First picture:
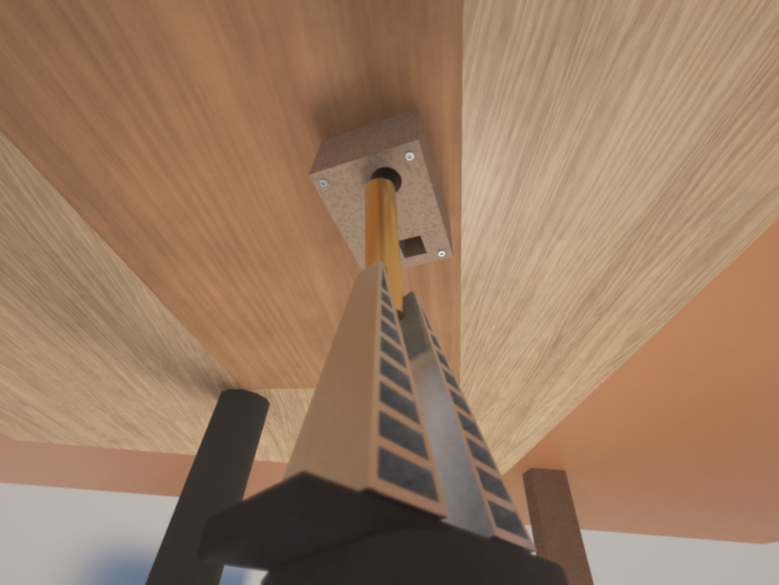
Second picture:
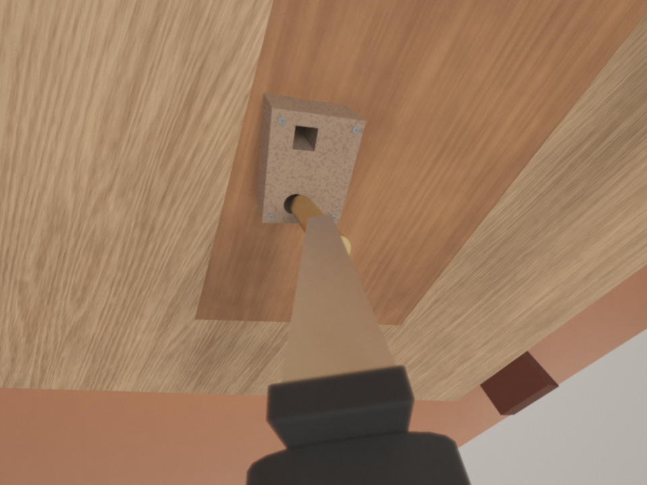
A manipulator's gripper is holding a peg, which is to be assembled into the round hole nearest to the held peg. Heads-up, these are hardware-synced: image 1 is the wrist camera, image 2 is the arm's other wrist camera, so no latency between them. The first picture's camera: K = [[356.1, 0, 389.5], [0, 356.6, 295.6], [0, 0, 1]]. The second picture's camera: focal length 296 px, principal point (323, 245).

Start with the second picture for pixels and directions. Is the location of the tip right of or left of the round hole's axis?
Right
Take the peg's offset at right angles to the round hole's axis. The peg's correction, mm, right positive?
-3.3 mm
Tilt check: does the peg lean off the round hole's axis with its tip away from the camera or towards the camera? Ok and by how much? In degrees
Away, 12 degrees
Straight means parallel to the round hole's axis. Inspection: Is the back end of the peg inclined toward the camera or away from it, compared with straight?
The back end is inclined 12° toward the camera.
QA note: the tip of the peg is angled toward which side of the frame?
Left
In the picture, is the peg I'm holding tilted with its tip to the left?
Yes
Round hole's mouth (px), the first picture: (386, 181)
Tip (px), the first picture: (380, 190)
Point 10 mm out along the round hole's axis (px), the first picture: (384, 193)
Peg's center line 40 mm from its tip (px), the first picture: (382, 259)
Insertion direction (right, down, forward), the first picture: [0.06, -0.75, 0.66]
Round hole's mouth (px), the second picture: (295, 204)
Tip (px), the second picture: (301, 206)
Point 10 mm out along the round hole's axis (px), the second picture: (298, 212)
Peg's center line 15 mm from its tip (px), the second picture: (307, 213)
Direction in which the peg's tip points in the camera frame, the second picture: [-0.29, -0.41, 0.86]
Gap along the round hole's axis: 4.1 mm
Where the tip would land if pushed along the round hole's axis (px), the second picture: (300, 203)
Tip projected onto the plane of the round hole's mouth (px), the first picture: (380, 185)
